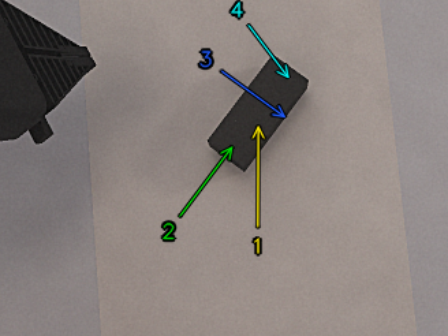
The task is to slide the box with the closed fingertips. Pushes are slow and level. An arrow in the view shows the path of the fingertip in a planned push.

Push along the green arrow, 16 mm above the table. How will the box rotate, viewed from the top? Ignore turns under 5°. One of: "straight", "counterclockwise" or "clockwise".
straight
